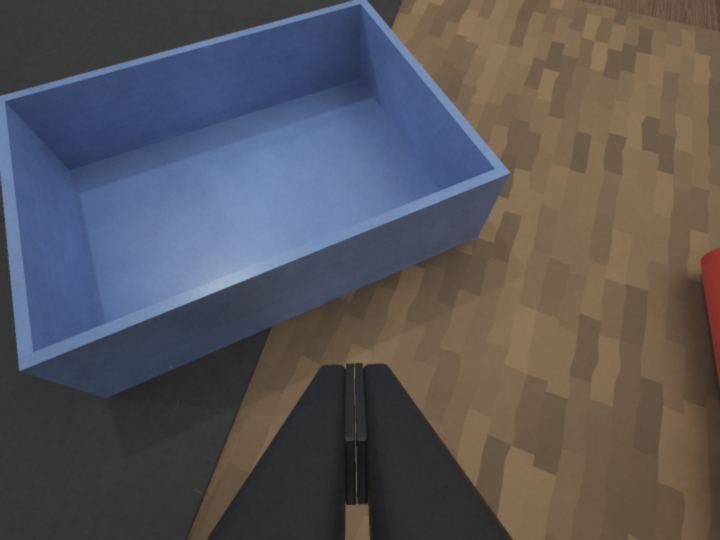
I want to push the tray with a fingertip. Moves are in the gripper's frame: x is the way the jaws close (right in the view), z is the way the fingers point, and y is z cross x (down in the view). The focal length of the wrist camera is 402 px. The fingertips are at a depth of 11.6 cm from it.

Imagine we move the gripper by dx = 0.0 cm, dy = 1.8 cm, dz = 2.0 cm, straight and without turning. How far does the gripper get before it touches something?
All the way
